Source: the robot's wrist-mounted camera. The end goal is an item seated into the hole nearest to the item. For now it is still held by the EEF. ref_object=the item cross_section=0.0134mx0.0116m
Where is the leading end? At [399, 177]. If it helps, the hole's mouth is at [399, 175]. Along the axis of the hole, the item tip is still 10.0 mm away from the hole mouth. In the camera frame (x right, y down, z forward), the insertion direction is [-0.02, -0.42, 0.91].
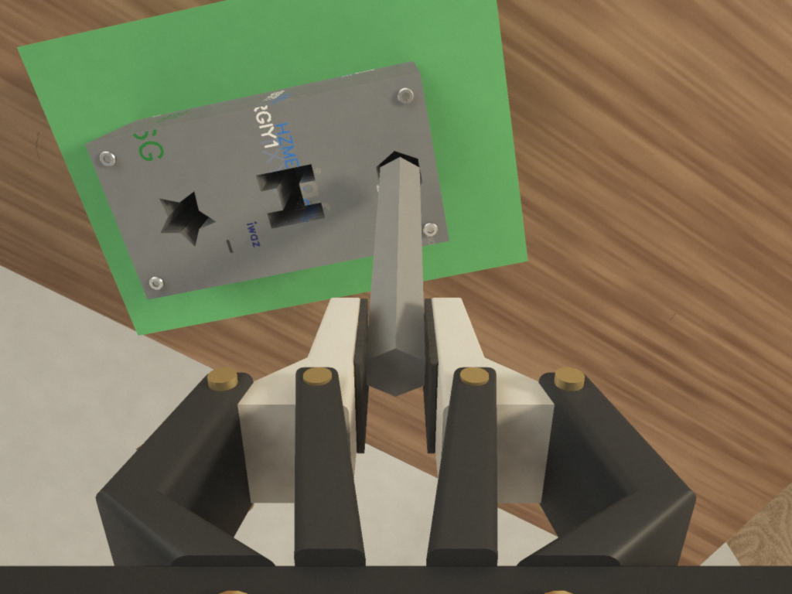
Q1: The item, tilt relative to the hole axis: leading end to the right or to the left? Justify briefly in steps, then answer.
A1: Leading end at [399, 177]
50 mm back along its center line: [397, 277]
If it were straight, that would be at [405, 231]
The difference has a component of 7.7 px to the left
At about 4.3 px/mm, that's 7.7 / 4.3 = 1.8 mm
Its tail end leans asin(1.8 / 50) = 2° that way, so its leading end points to the right
So: Right
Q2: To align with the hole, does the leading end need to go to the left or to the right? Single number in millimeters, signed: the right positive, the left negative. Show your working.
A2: Leading end at [399, 177], hole at [399, 175]
Gap along the axis ≈ 10.0 mm
Pushed straight in, it lands at [399, 169]
Its miss has a component of 0.3 px to the left
Scale that way ≈ 3.18 px/mm
Offset = 0.3 / 3.18 = 0.1 mm
So: +0.1
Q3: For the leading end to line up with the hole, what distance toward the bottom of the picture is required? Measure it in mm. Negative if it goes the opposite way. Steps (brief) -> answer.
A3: Leading end at [399, 177], hole at [399, 175]
Gap along the axis ≈ 10.0 mm
Pushed straight in, it lands at [399, 169]
Its miss has a component of 5.2 px toward the top of the picture
Scale that way ≈ 3.15 px/mm
Offset = 5.2 / 3.15 = 1.7 mm
So: +1.7
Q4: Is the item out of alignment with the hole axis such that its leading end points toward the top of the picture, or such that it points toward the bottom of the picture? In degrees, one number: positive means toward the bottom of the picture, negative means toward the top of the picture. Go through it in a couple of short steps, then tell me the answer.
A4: Leading end at [399, 177]
50 mm back along its center line: [397, 277]
If it were straight, that would be at [405, 231]
The difference has a component of 47.3 px toward the bottom of the picture
At about 4.03 px/mm, that's 47.3 / 4.03 = 11.7 mm
Its tail end leans asin(11.7 / 50) = 14° that way, so its leading end points toward the top of the picture
So: -14
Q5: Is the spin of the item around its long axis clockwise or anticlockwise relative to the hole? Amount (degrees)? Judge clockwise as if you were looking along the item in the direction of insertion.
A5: Clockwise, 11 deg
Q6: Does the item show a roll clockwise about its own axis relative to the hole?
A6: Yes
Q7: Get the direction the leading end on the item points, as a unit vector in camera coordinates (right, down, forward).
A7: [0.02, -0.62, 0.79]
